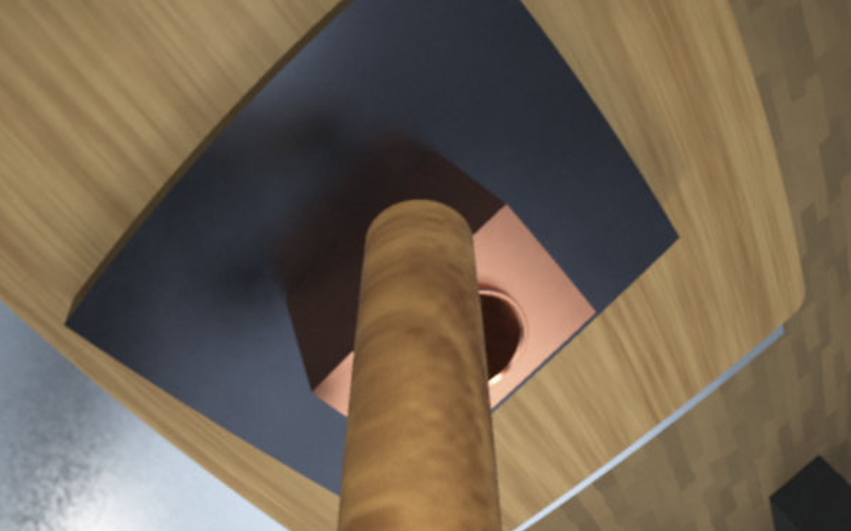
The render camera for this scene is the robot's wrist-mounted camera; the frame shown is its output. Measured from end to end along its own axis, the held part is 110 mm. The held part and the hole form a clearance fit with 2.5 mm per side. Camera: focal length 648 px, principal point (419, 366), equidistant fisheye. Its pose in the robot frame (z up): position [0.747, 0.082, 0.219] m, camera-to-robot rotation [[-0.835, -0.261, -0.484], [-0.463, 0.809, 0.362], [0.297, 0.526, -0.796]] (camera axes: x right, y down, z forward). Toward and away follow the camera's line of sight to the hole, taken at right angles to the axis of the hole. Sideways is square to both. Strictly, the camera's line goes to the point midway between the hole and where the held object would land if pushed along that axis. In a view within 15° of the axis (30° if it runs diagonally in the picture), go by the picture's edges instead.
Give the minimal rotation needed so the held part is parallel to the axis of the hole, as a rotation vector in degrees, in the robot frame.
[19, -9, 0]

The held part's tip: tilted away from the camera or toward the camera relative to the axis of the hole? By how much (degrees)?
Toward, 1°

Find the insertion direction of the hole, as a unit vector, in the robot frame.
[0.00, 0.00, -1.00]

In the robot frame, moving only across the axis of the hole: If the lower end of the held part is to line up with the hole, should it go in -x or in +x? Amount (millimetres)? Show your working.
Move right ≈ -5.6 mm, along [-0.46, -0.89, 0.00]
Move away from the camera ≈ 37.5 mm, along [-0.89, 0.46, 0.00]
x: -5.6 × -0.46 + 37.5 × -0.89 = -30.8 mm
So: -x, 30.8 mm

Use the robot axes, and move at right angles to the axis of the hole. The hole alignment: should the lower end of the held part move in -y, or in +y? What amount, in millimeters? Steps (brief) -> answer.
Move right ≈ -5.6 mm, along [-0.46, -0.89, 0.00]
Move away from the camera ≈ 37.5 mm, along [-0.89, 0.46, 0.00]
y: -5.6 × -0.89 + 37.5 × 0.46 = 22.2 mm
So: +y, 22.2 mm

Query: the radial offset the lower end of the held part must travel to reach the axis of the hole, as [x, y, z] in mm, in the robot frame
[-30.8, 22.2, 0.0]

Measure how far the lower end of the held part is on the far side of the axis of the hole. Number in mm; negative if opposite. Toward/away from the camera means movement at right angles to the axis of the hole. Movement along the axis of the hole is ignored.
-37.5

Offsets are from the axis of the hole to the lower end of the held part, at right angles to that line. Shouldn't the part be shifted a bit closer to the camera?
No
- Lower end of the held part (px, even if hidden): (419, 241)
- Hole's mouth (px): (471, 345)
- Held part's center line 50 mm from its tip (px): (419, 401)
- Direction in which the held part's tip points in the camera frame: [0.00, -0.72, 0.70]
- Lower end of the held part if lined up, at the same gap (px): (477, 353)
